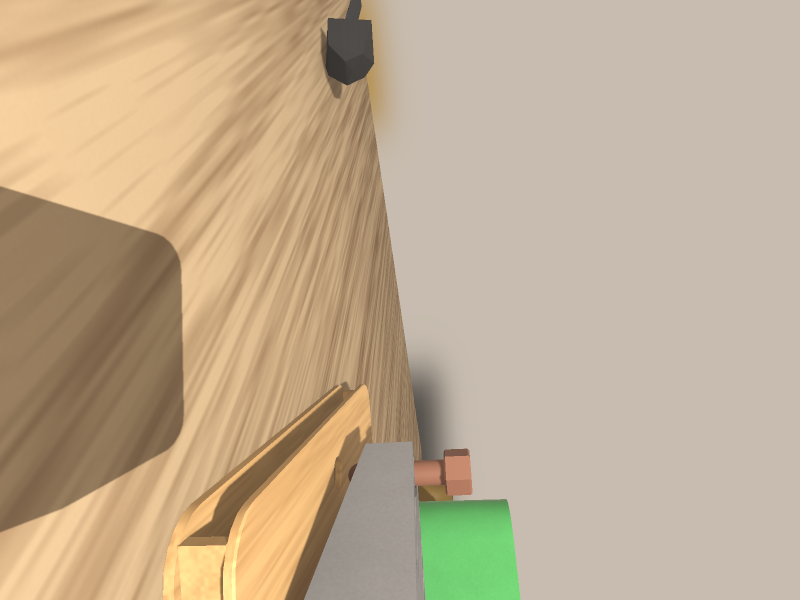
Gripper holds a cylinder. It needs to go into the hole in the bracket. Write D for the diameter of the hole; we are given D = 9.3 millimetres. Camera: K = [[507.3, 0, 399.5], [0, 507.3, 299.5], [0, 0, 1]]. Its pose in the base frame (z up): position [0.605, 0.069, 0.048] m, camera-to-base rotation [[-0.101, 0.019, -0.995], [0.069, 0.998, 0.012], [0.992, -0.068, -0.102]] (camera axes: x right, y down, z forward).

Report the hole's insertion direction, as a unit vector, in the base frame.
[0.00, 0.00, -1.00]
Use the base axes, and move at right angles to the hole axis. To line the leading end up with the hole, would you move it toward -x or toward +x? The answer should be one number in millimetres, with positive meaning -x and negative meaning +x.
-0.4
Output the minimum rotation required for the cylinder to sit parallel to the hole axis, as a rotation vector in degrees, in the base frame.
[0, 0, 0]
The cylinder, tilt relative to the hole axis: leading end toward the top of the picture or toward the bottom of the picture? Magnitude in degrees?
0°
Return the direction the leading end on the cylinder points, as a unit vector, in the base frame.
[0.00, 0.00, -1.00]
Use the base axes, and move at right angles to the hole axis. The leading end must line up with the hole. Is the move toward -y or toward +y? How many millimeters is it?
-y, 1.0 mm
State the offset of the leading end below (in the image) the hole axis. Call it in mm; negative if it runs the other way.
0.8
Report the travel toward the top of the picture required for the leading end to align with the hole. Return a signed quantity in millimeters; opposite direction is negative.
0.8
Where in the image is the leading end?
[348, 475]
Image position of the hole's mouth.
[338, 473]
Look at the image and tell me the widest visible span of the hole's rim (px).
33 px
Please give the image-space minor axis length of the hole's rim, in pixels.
7 px
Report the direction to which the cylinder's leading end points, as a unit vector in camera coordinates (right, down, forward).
[-0.99, 0.07, 0.10]
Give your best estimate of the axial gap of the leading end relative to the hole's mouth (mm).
3.1 mm
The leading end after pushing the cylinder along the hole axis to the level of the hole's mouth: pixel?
[338, 475]
